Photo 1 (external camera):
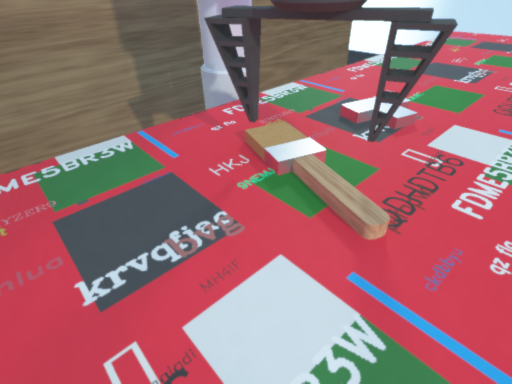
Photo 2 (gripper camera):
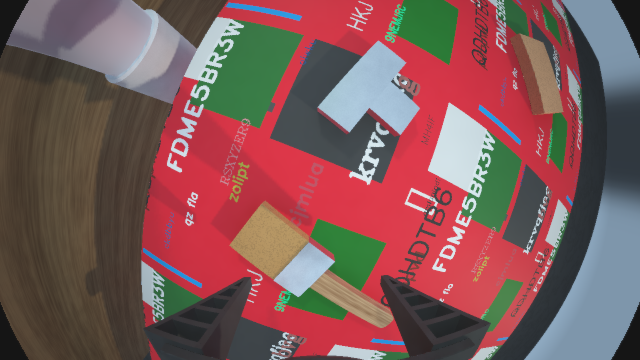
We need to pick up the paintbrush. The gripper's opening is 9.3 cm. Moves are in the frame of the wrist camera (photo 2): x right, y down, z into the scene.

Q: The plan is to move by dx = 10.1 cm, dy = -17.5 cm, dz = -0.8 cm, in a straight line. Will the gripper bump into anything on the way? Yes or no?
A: No
